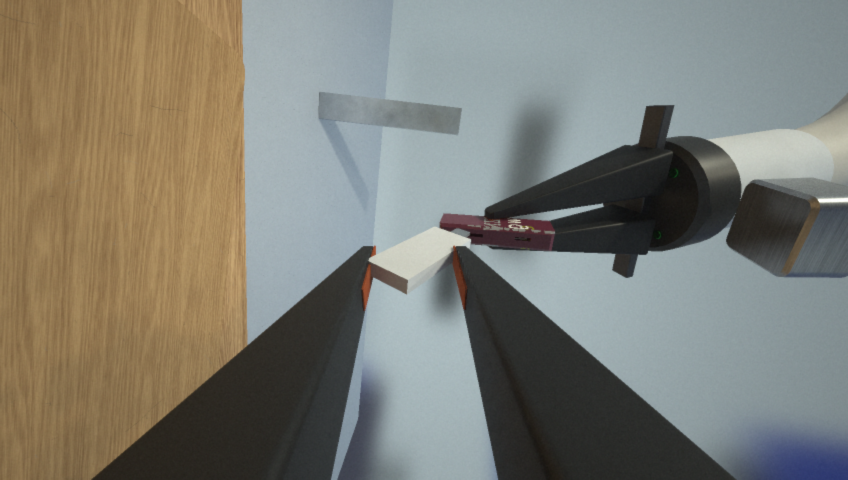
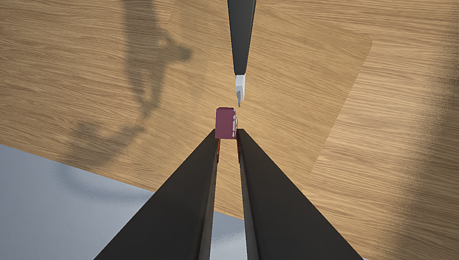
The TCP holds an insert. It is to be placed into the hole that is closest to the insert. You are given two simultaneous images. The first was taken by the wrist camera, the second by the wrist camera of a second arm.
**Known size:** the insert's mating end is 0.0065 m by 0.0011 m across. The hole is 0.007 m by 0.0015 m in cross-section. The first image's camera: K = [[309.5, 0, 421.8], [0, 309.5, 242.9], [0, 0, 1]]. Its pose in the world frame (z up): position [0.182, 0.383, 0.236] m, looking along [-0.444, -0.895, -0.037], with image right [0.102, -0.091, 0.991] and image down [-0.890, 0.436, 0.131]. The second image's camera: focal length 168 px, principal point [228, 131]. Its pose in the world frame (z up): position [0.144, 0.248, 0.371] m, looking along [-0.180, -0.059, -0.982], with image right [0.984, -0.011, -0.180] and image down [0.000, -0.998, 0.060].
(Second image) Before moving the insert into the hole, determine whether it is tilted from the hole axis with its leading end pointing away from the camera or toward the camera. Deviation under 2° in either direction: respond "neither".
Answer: Toward
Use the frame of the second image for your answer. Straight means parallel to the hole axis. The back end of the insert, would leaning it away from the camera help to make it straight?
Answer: No
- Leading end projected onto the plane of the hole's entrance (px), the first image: [465, 224]
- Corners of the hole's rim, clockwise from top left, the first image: [467, 233], [483, 234], [482, 237], [467, 236]
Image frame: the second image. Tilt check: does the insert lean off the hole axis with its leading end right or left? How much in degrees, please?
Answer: 2° left
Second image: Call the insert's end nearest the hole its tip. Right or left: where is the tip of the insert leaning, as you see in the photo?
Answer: left
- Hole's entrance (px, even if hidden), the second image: [231, 116]
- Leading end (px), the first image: [464, 231]
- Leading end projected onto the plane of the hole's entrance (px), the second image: [238, 117]
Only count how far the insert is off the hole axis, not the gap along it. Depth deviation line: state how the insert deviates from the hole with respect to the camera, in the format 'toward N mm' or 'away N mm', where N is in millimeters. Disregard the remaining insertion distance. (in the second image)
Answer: away 4.5 mm
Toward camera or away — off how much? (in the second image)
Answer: 4.5 mm away from the camera.
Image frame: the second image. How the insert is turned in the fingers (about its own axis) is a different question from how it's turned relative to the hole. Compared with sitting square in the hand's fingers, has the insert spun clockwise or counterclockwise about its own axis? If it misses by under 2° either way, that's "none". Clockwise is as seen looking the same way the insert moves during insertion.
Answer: Clockwise
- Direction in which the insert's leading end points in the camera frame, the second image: [-0.08, 0.89, -0.45]
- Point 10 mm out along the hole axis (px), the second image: [231, 102]
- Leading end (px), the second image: [239, 105]
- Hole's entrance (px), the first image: [475, 235]
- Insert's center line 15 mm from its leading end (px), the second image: [240, 89]
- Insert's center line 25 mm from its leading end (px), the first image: [431, 250]
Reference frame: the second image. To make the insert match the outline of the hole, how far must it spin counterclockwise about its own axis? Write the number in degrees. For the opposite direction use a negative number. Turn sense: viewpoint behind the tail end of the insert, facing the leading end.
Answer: 5
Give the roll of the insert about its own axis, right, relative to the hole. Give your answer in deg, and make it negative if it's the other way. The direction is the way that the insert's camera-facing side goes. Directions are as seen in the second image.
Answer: -5
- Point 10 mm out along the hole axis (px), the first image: [474, 243]
